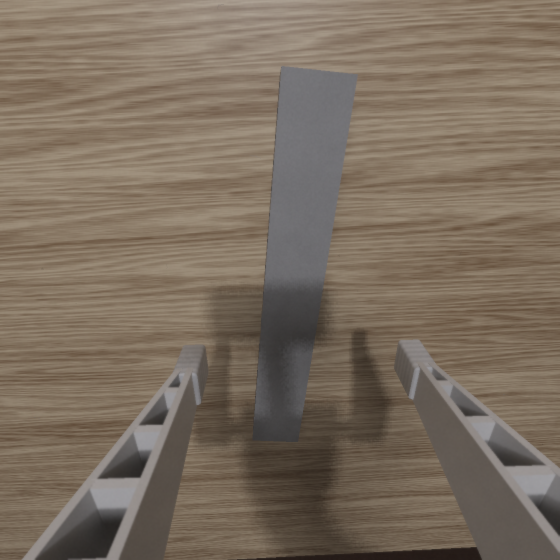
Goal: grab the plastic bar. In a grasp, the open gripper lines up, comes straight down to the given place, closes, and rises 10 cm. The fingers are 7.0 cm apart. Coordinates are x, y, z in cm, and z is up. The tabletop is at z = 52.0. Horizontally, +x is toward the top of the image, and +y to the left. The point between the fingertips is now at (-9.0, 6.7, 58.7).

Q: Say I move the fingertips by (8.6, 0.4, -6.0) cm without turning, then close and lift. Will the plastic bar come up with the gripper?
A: Yes

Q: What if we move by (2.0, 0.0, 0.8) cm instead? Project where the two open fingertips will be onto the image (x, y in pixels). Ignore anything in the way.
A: (197, 325) and (412, 320)

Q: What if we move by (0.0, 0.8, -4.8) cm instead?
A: (207, 297) and (346, 294)
